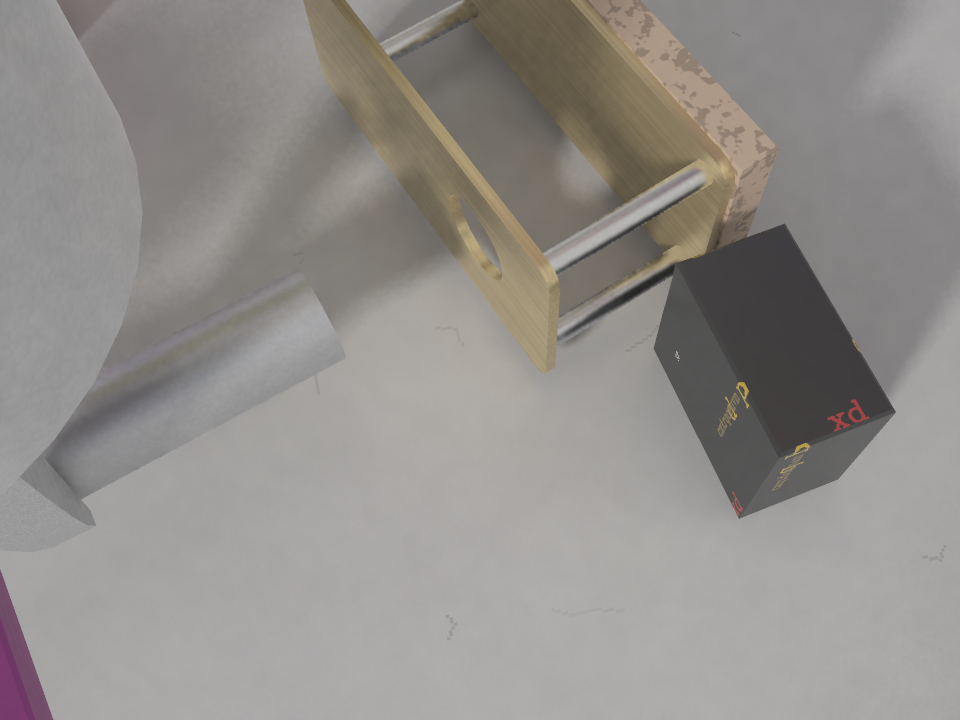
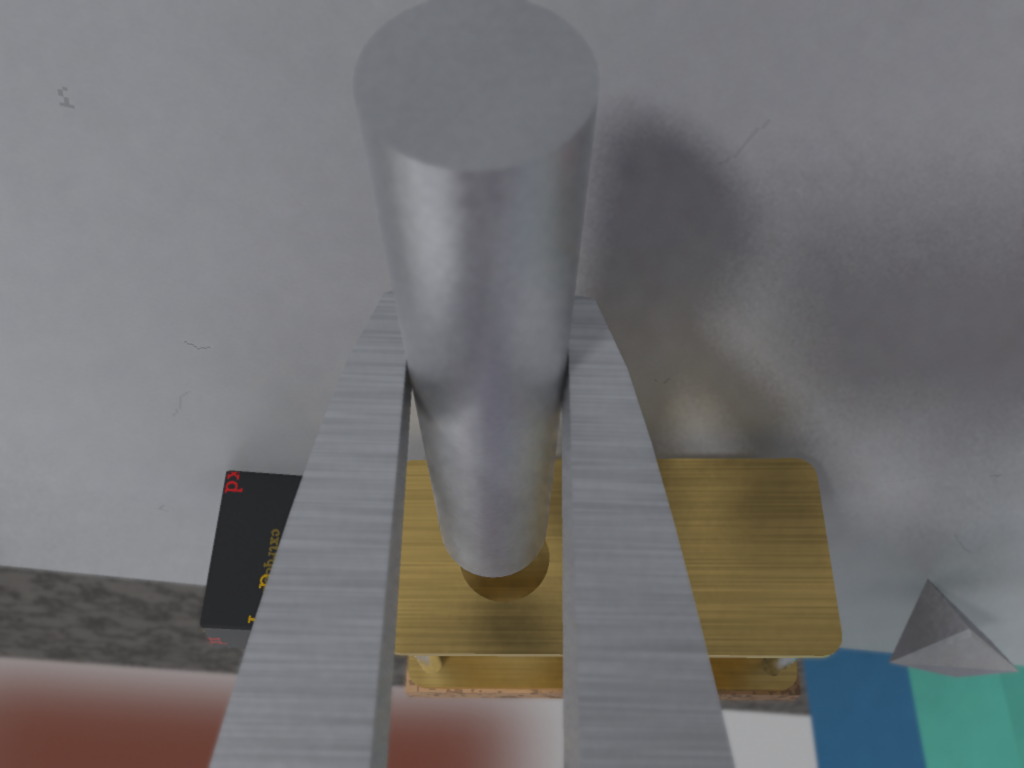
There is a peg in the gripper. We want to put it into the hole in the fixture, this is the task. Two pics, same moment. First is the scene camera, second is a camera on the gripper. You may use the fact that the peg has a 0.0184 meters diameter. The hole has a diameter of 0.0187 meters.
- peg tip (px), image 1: [322, 313]
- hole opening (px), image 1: [475, 238]
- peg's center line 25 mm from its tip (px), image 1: [196, 379]
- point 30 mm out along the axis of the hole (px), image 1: [340, 316]
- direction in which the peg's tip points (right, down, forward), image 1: [0.86, -0.47, 0.17]
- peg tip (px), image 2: [493, 525]
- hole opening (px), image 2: [504, 557]
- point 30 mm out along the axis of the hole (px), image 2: [495, 505]
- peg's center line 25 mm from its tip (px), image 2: [491, 468]
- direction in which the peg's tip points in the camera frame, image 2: [0.00, 0.47, 0.88]
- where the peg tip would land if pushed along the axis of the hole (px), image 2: [503, 579]
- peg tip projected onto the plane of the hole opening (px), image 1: [474, 225]
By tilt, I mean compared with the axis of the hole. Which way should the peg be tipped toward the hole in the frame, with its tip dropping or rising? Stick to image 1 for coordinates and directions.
rising
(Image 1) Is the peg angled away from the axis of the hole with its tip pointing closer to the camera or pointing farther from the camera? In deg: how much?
1.3° closer
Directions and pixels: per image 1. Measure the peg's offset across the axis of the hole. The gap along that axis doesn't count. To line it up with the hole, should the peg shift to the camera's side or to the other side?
the other side
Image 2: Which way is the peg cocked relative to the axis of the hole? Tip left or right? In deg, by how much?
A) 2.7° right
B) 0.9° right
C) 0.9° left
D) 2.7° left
D
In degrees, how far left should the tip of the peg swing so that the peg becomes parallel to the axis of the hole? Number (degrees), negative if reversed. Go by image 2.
-2.7
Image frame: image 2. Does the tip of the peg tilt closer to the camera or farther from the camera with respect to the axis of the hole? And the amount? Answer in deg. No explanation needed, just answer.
0.5° farther
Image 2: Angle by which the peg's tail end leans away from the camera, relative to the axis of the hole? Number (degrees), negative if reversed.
-0.5
